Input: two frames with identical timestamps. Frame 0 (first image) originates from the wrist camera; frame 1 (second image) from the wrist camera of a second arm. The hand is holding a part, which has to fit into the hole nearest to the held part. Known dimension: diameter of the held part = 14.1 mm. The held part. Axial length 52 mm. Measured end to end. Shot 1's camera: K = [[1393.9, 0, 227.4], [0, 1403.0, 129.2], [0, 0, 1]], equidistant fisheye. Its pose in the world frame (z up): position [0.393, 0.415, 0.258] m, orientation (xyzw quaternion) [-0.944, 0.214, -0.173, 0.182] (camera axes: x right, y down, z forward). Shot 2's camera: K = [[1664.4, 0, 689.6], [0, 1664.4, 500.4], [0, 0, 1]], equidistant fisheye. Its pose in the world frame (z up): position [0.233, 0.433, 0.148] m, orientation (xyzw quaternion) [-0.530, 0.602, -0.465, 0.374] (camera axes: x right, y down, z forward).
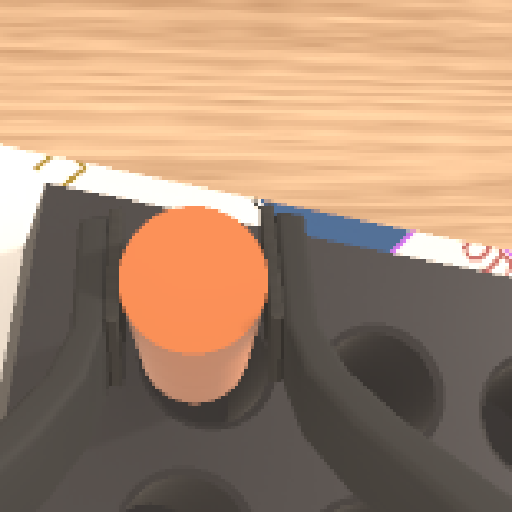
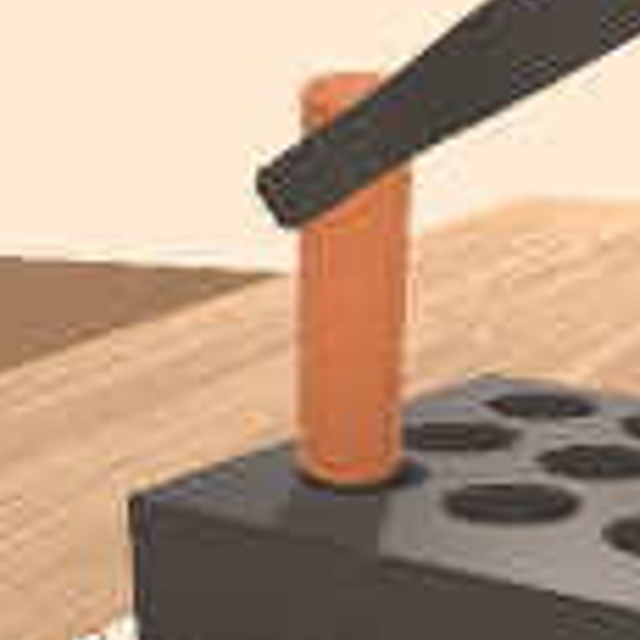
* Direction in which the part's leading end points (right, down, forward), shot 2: [-0.12, 0.84, 0.53]
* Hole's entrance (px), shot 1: (208, 360)
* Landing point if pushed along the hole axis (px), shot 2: (349, 478)
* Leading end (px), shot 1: (195, 349)

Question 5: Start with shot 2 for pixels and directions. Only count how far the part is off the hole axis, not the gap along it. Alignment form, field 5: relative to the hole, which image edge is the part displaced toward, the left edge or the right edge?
Left edge

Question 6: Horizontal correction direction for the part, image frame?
right
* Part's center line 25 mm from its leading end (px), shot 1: (194, 321)
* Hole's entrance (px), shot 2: (361, 474)

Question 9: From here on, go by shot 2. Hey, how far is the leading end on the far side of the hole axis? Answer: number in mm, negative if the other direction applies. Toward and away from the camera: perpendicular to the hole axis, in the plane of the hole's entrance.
-2.1

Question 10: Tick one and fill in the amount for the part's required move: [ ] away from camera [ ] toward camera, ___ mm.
Away from camera, 2.1 mm

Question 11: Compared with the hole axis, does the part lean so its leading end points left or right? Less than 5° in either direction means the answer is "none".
none
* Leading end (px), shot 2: (349, 456)
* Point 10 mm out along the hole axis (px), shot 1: (227, 338)

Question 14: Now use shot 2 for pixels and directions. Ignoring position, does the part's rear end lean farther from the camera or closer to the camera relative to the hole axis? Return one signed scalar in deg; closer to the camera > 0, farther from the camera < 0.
16

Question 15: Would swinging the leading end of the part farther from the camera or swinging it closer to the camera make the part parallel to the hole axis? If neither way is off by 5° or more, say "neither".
Closer
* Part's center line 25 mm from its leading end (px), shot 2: (352, 290)
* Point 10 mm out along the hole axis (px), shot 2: (360, 403)
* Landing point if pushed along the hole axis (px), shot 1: (189, 356)
